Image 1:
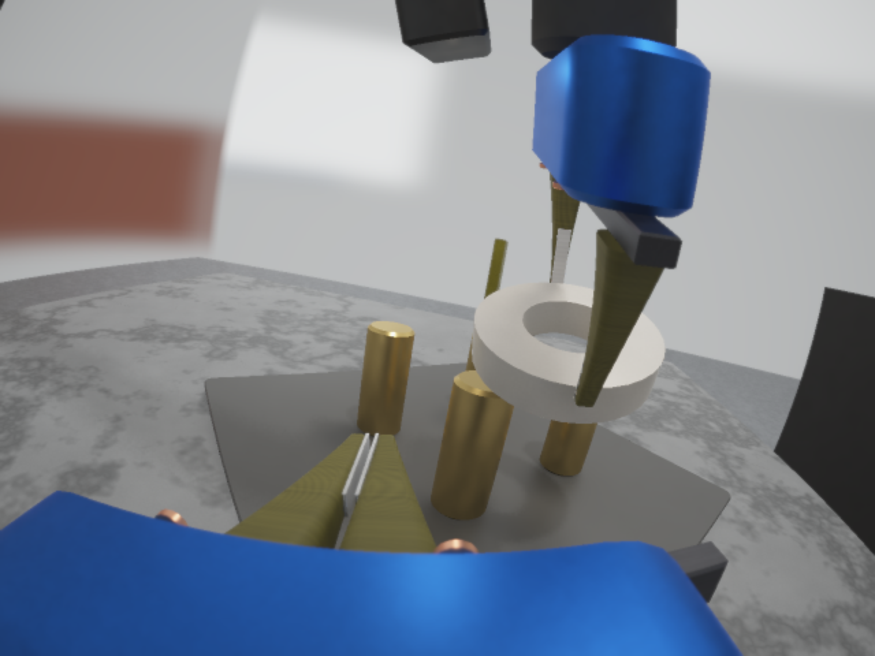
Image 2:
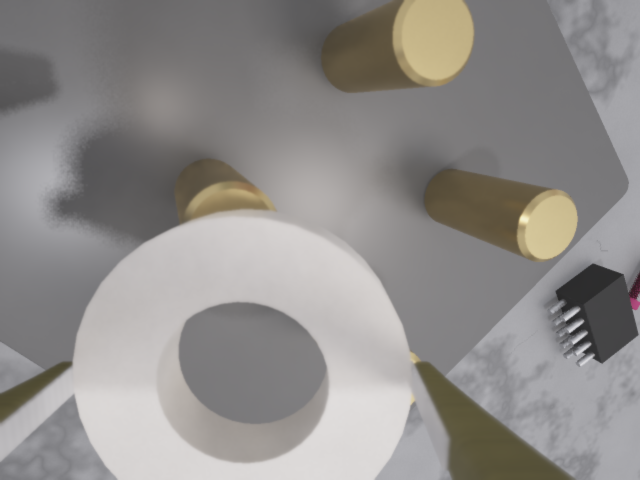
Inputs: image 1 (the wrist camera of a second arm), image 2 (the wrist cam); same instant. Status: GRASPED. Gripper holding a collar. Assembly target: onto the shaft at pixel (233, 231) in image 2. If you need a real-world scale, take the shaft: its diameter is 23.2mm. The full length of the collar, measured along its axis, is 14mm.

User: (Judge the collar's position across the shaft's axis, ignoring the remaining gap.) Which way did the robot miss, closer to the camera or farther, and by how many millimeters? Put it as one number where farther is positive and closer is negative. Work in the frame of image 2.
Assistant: +24.8 mm
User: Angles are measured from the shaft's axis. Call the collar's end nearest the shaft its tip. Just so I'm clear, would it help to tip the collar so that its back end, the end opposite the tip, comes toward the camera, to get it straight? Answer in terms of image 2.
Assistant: No
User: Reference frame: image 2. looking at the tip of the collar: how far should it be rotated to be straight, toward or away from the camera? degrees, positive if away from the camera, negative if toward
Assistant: -13°
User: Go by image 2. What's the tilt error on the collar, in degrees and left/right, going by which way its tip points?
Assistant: 15° right
